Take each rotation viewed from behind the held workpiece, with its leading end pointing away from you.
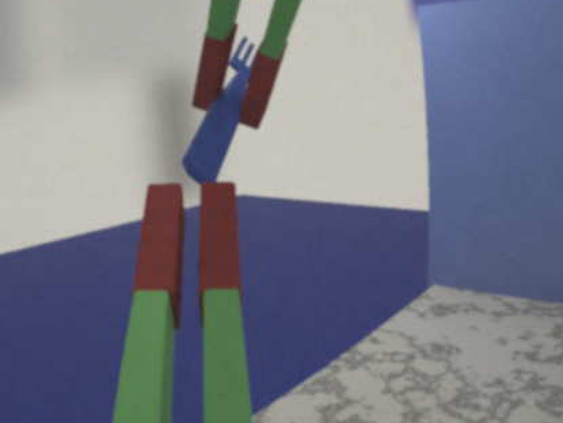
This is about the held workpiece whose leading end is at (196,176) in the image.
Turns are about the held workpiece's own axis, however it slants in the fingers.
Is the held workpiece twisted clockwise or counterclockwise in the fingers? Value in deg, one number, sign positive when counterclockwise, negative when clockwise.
28
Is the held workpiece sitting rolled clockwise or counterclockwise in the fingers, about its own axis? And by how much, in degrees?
28° counterclockwise
